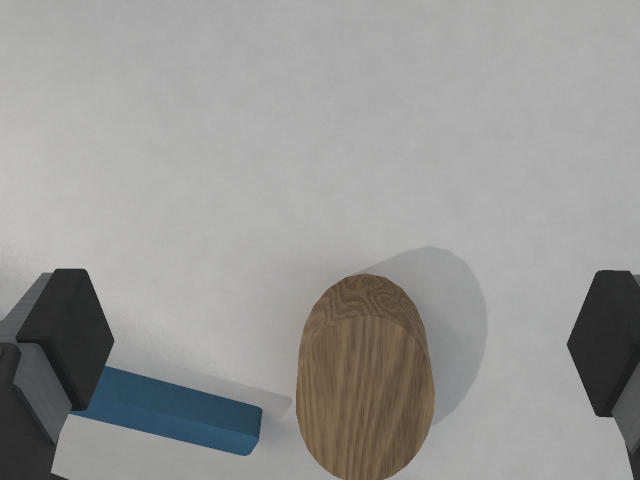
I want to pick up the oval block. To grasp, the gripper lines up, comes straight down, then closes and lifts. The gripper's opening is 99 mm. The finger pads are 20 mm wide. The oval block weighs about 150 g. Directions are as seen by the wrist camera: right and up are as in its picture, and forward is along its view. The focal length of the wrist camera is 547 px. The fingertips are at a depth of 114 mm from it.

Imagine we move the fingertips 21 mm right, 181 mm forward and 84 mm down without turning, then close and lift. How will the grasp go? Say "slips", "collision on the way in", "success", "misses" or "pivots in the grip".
misses
